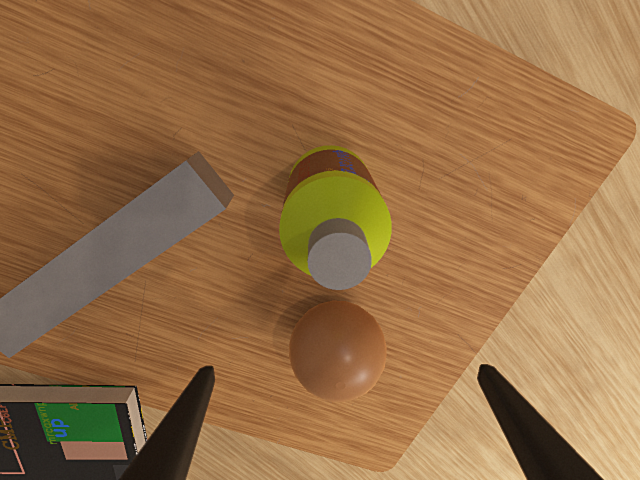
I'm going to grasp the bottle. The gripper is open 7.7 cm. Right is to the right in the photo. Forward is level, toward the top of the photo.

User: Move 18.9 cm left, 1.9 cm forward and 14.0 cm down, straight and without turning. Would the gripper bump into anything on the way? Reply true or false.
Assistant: false
